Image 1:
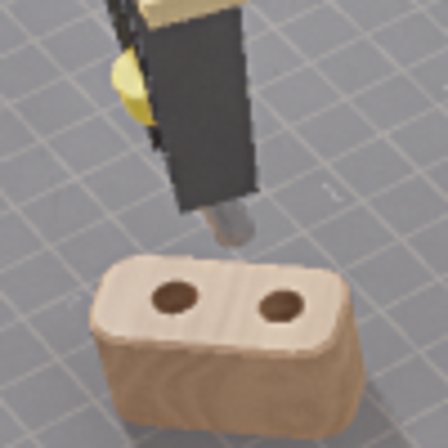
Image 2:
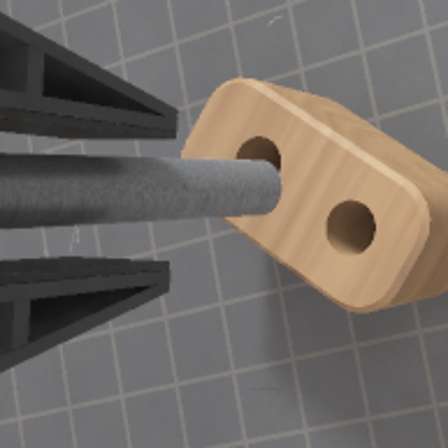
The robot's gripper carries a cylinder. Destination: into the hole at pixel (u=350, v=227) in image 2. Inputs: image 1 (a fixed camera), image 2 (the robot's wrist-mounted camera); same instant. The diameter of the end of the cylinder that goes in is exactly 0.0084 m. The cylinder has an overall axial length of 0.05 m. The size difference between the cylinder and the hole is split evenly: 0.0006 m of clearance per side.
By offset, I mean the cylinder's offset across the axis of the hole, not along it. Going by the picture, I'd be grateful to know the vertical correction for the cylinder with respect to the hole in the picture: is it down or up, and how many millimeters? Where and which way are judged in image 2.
Down, 6.4 mm
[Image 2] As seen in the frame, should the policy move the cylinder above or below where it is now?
Below
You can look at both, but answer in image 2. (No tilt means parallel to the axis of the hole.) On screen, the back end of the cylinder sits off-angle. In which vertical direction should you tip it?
Up
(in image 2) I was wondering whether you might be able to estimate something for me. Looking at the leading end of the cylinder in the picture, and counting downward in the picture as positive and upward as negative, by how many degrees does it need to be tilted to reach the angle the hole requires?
+3°
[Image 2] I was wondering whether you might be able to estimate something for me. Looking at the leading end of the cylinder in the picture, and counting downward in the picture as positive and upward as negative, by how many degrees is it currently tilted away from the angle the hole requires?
-3°
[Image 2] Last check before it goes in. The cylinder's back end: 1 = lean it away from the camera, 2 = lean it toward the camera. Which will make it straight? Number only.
2
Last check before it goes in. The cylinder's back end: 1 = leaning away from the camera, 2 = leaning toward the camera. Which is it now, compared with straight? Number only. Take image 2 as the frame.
1
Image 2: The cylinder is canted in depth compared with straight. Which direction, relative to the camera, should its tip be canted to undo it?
Away from the camera
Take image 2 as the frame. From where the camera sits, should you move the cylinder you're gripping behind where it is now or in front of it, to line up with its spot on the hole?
In front
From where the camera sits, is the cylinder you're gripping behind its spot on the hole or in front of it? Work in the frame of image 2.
Behind
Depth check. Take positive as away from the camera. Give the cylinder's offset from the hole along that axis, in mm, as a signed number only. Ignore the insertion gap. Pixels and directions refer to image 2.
+4.6
